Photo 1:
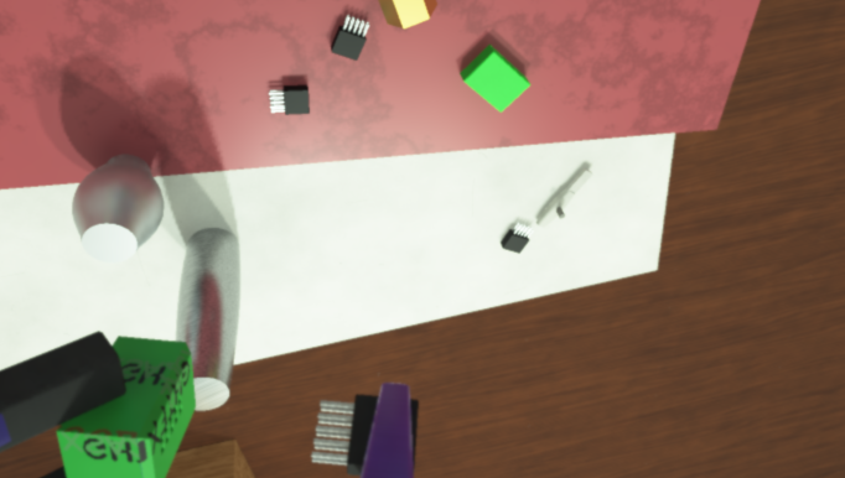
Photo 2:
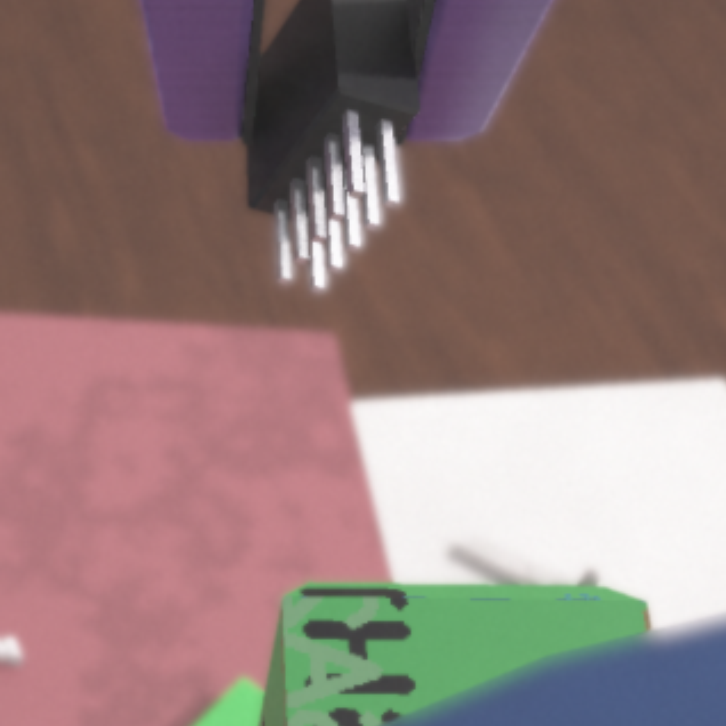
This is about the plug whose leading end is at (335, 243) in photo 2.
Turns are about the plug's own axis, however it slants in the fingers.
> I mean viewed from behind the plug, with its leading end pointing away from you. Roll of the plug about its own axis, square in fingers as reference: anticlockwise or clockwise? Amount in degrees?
22 degrees anticlockwise

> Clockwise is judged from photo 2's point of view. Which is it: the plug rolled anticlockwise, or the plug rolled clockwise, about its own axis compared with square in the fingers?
clockwise

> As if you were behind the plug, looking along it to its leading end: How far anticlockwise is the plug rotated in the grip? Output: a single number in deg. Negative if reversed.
22

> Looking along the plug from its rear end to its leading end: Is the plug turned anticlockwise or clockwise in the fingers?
anticlockwise
